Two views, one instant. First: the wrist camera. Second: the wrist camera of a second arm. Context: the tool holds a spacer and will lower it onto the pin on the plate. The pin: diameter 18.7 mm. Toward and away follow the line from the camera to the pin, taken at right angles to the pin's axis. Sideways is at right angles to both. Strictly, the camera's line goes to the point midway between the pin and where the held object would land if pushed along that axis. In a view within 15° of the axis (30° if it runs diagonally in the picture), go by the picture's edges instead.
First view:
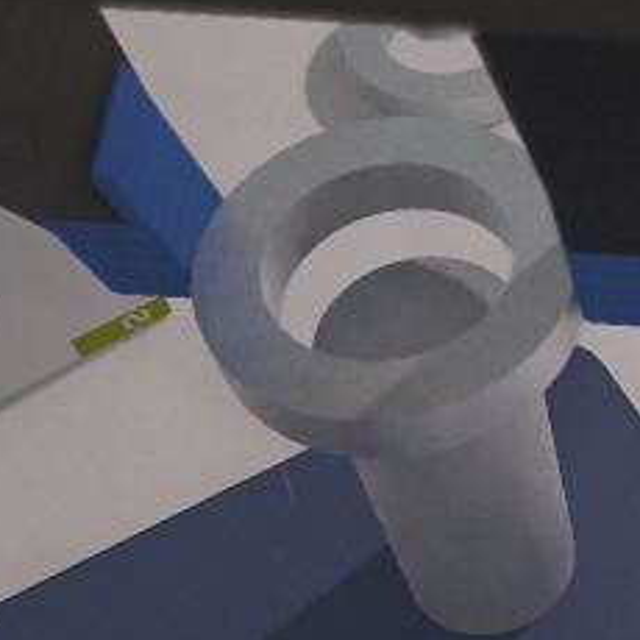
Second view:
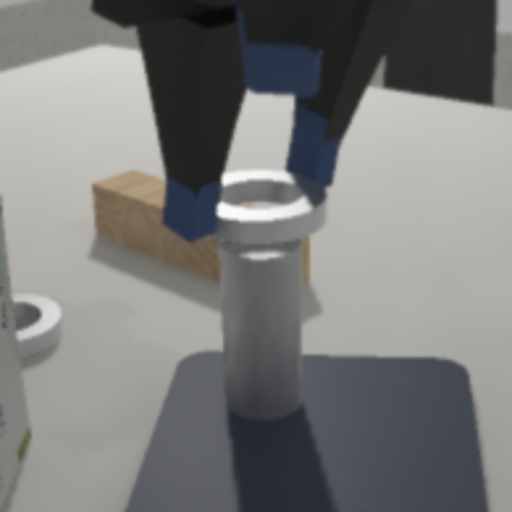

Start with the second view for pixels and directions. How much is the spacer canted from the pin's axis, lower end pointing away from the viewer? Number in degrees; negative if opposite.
0

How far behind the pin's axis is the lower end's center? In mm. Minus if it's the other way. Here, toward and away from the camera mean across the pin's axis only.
-0.4

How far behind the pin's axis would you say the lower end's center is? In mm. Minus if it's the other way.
-0.4

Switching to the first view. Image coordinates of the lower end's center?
x=403, y=302

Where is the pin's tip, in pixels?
x=421, y=341

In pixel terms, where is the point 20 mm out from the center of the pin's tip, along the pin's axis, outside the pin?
x=371, y=188

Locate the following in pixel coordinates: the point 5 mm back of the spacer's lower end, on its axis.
x=390, y=265

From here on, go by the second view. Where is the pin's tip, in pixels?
x=260, y=241

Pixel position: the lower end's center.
x=259, y=218

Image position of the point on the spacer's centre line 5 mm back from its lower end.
x=258, y=197

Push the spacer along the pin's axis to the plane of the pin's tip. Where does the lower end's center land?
x=259, y=242

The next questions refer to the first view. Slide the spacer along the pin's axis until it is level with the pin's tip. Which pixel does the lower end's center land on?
x=416, y=342
